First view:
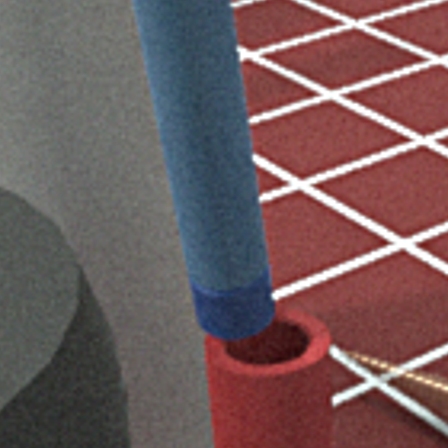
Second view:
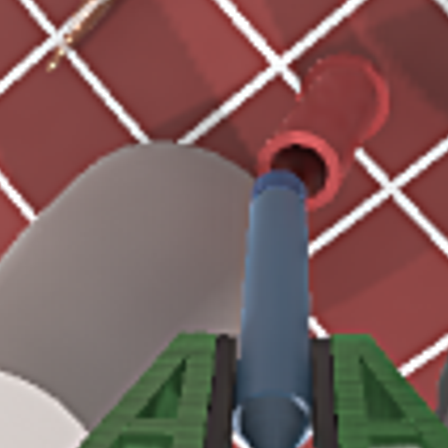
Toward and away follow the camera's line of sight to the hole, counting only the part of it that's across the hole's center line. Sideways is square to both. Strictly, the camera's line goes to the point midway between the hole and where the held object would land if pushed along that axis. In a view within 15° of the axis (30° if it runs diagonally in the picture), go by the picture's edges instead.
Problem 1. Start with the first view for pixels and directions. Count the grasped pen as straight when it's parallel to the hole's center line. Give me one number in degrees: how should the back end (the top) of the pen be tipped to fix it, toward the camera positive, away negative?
-12°
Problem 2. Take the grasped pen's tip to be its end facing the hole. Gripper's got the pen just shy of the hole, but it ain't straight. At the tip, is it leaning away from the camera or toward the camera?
Away
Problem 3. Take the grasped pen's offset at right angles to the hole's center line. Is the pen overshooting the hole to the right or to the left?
left
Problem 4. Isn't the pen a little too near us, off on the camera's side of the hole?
No
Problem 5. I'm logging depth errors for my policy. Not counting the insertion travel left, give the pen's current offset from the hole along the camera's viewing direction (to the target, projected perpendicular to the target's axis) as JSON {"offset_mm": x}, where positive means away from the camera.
{"offset_mm": 3.8}
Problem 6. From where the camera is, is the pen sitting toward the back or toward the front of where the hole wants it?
back
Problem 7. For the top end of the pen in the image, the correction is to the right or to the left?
right
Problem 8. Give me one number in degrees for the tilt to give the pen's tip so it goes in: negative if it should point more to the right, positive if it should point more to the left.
+4°
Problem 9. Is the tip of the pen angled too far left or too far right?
Too far right
